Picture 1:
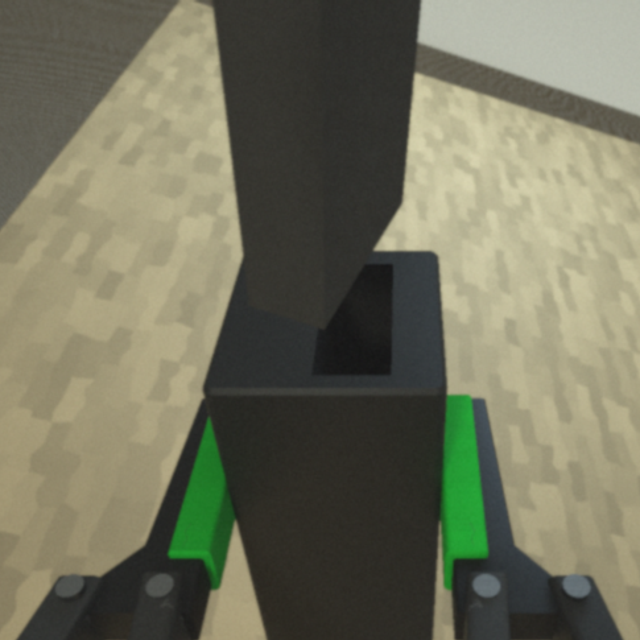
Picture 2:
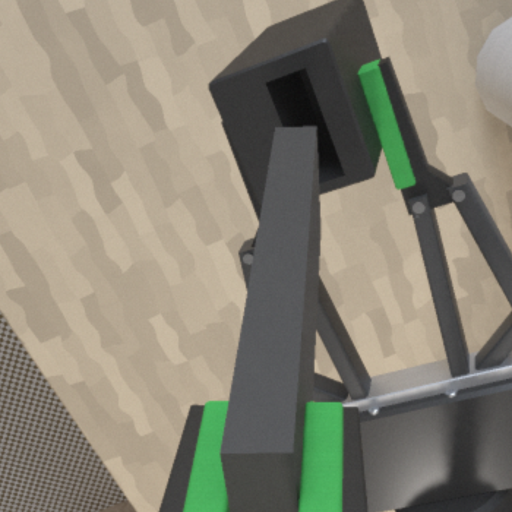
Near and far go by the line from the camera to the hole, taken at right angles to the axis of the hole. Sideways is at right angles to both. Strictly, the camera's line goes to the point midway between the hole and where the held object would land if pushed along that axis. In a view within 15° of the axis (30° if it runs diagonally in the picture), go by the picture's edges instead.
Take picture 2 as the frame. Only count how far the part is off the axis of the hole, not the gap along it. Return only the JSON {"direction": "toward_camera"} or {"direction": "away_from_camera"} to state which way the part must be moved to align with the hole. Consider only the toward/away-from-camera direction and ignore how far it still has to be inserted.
{"direction": "toward_camera"}

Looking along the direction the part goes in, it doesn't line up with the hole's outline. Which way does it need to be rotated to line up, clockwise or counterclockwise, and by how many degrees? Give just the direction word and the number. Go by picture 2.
counterclockwise 19

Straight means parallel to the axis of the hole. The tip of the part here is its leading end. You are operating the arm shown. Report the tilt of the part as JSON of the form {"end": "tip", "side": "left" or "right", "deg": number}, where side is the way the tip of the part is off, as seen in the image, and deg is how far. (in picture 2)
{"end": "tip", "side": "left", "deg": 9}

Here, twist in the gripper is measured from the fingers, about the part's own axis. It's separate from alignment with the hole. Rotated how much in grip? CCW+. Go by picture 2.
+2°

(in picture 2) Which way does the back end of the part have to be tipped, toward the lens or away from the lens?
Toward the lens

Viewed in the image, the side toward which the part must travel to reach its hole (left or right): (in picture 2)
Left

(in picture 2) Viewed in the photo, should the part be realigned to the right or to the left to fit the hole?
Left

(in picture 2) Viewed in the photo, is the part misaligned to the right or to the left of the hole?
Right
